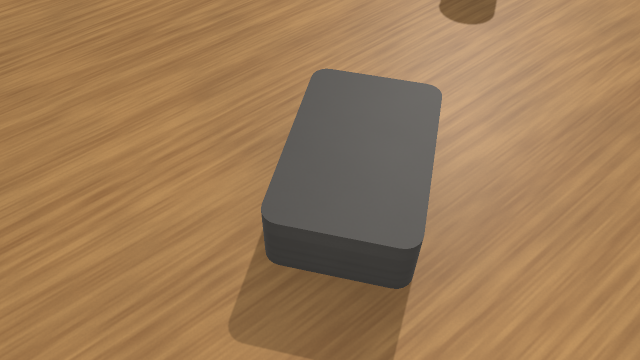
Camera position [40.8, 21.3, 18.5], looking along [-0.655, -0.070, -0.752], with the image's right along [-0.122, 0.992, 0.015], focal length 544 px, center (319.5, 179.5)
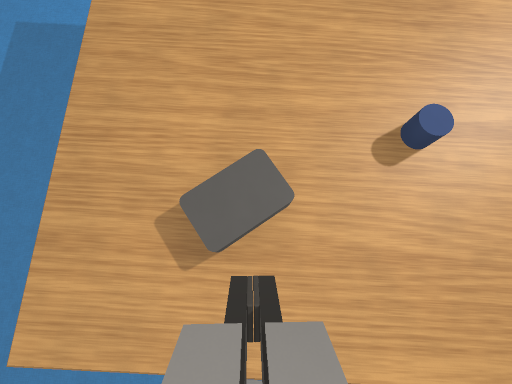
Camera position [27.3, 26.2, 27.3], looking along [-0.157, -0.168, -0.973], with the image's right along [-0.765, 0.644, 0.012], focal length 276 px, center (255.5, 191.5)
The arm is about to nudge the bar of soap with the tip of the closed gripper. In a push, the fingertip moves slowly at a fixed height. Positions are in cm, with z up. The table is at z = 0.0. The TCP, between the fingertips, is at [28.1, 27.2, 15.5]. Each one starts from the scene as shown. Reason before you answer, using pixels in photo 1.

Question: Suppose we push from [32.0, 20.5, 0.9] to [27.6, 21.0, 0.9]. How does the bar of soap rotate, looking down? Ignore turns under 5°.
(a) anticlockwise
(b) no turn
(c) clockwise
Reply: Center of mass: [358, 167]
Path: [320, 321] to [345, 222]
The line of the push goes through the center of mass.
That leaves almost no lever to turn it.
Answer: b

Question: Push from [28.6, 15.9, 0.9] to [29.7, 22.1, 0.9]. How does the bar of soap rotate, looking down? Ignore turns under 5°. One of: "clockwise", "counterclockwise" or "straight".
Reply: Center of mass: [358, 167]
Path: [216, 229] to [370, 270]
Looking along the push, its line passes 4.5 cm right of the center of mass.
Pushing on the right turns it counterclockwise.
Answer: counterclockwise
